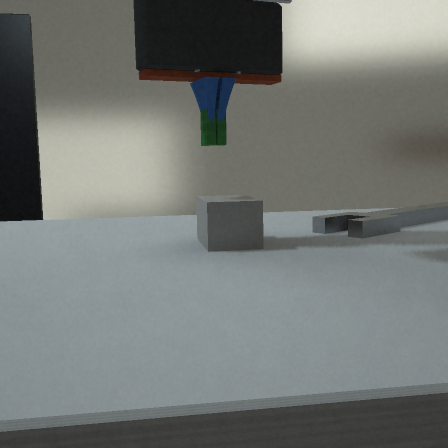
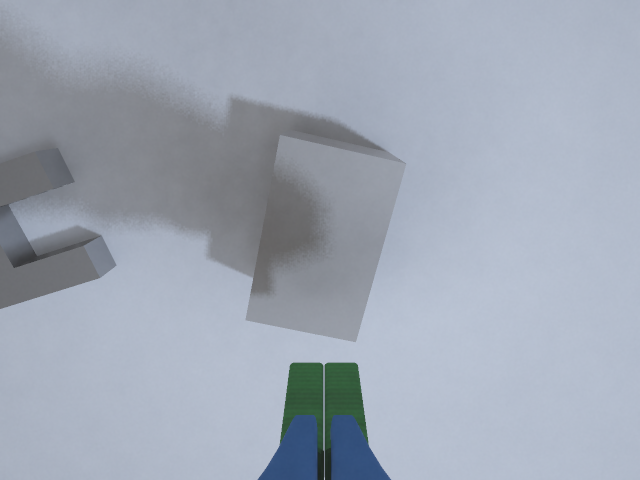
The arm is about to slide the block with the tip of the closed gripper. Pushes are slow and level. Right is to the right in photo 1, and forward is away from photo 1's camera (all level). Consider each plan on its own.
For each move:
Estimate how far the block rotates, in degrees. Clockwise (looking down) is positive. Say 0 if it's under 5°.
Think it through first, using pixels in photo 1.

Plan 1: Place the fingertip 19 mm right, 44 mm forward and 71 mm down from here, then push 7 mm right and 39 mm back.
Center of mass: (227, 220)
Path: (237, 225) to (246, 230)
Looking along the push, its line passes 20 mm left of the center of mass.
Pushing on the left turns it clockwise.
Answer: 12

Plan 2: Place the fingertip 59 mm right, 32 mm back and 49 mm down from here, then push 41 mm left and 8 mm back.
Center of mass: (227, 220)
Path: (291, 207) to (237, 210)
Looking along the push, its line passes 19 mm left of the center of mass.
Pushing on the left turns it clockwise.
Answer: 29

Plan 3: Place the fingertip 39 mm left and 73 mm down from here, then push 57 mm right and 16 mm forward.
Center of mass: (227, 220)
Path: (169, 234) to (237, 230)
Looking along the push, its line passes 34 mm left of the center of mass.
Pushing on the left turns it clockwise.
Answer: 49

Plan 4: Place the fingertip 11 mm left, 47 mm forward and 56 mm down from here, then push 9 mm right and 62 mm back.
Center of mass: (227, 220)
Path: (204, 209) to (212, 216)
Looking along the push, its line passes 11 mm right of the center of mass.
Pushing on the right turns it counterclockwise.
Answer: -19

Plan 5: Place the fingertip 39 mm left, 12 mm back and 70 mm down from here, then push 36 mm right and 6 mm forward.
Center of mass: (227, 220)
Path: (167, 233) to (211, 232)
Looking along the push, its line passes 18 mm left of the center of mass.
Pushing on the left turns it clockwise.
Answer: 21

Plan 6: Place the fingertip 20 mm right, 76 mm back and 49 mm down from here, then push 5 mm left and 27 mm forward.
Center of mass: (227, 220)
Path: (242, 213) to (234, 210)
Looking along the push, its line passes 1 mm right of the center of mass.
That leaves almost no lever to turn it.
Answer: 0
